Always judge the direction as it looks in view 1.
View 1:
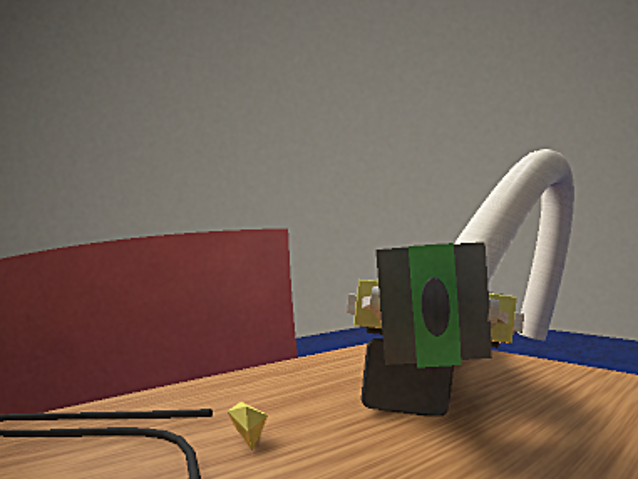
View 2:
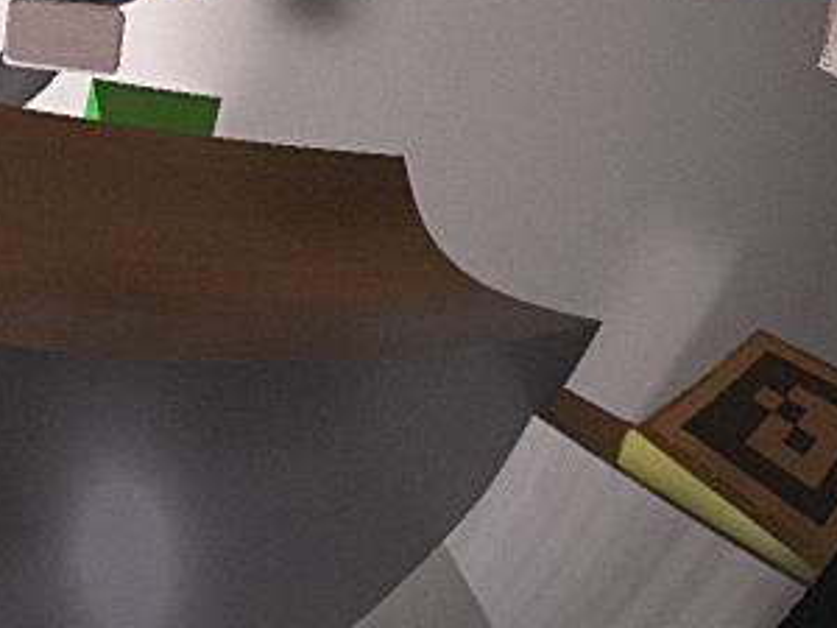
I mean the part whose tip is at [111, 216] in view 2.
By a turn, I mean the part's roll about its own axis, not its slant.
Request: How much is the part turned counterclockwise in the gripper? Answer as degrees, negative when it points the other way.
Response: +10
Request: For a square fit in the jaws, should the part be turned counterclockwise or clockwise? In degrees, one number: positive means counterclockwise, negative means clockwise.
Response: -10
